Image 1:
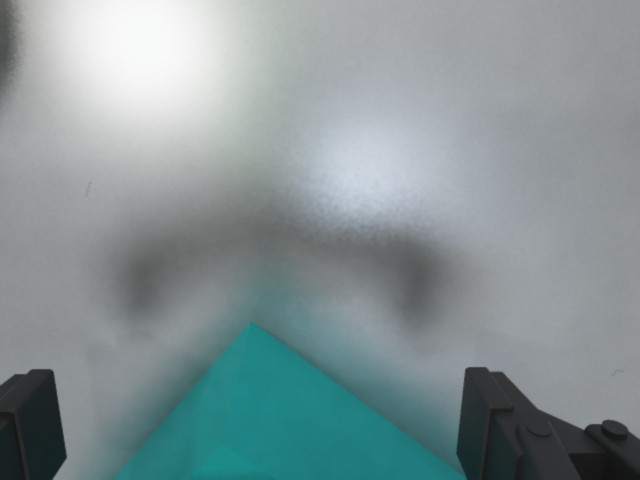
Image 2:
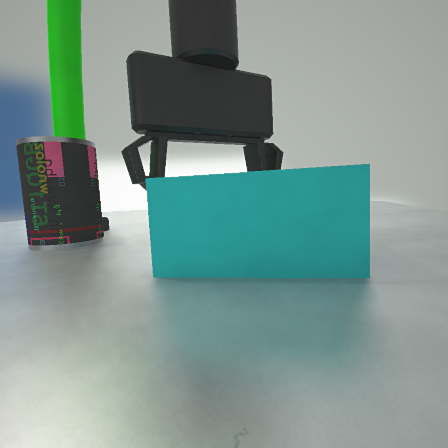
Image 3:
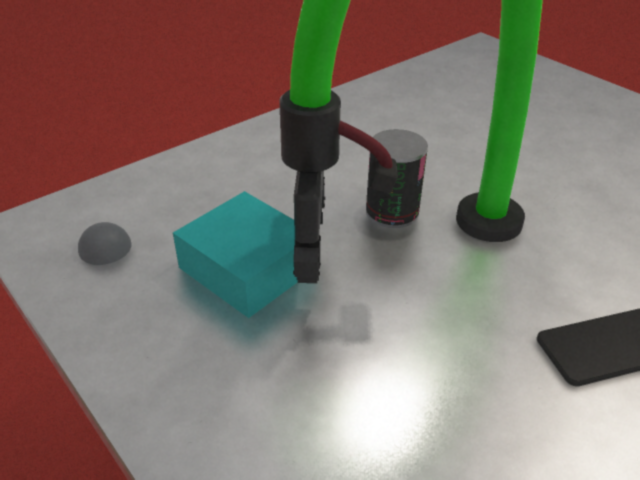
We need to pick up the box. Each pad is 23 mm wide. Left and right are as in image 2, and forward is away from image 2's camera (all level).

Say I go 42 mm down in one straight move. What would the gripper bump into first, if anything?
The table
